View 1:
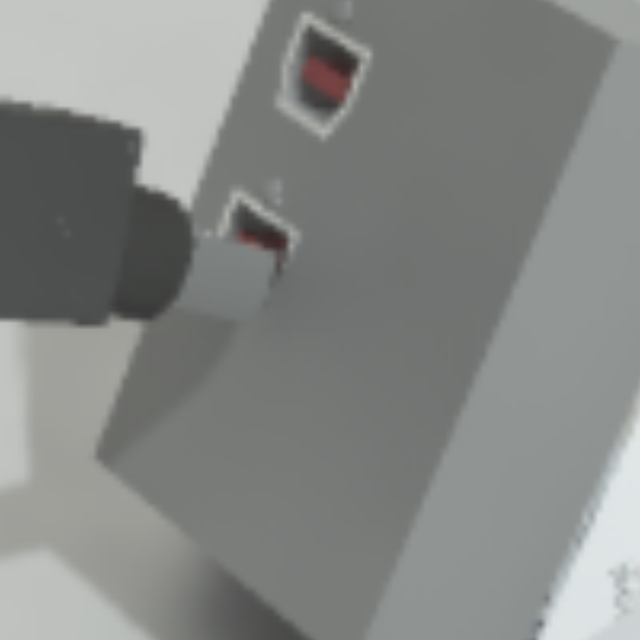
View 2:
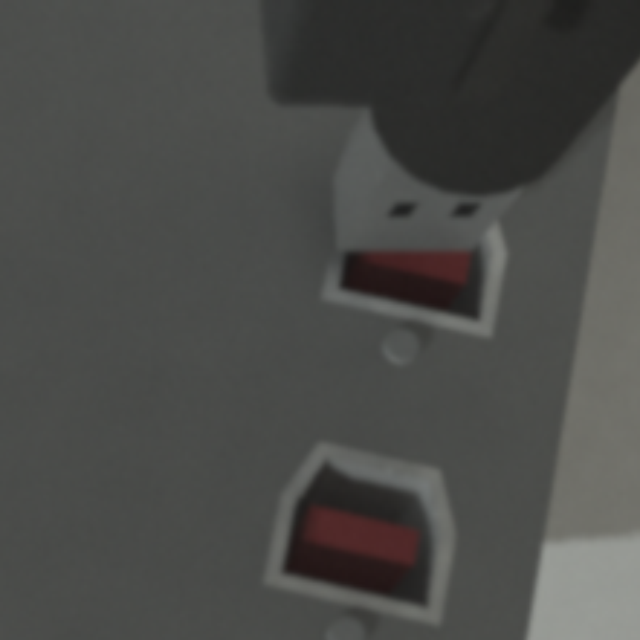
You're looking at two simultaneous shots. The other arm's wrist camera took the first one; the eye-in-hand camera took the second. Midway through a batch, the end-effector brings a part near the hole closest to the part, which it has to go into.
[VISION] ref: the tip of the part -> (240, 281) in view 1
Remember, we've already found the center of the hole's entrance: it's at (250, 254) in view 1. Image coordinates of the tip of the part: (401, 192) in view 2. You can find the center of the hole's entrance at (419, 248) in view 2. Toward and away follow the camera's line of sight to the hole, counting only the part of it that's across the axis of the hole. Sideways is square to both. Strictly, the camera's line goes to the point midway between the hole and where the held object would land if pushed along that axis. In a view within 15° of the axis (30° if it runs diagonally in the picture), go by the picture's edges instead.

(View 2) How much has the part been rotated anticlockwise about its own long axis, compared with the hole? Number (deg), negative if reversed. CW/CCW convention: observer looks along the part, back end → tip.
+14
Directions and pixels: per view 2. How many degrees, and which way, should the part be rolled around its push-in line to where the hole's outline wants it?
14° clockwise.
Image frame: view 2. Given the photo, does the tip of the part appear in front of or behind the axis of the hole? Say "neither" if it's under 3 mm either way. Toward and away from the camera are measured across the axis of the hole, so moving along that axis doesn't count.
neither
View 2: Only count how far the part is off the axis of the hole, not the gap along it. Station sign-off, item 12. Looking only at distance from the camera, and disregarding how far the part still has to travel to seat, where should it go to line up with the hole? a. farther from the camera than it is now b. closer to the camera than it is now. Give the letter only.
b
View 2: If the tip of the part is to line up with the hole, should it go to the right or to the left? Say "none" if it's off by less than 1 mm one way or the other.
Right
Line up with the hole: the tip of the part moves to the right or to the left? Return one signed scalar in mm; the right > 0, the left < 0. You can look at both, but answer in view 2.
+2.6
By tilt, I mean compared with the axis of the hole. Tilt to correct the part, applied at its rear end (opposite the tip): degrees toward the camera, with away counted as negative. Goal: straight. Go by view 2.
-6°
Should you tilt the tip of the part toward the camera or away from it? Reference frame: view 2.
toward
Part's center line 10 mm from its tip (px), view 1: (166, 261)
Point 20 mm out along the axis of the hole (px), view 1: (91, 236)
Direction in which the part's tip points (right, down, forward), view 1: [0.60, 0.16, 0.78]
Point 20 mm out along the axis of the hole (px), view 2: (545, 40)
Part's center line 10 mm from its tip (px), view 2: (456, 111)
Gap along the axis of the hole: 2.0 mm
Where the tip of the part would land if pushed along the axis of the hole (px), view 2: (390, 210)
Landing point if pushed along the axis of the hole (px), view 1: (255, 283)
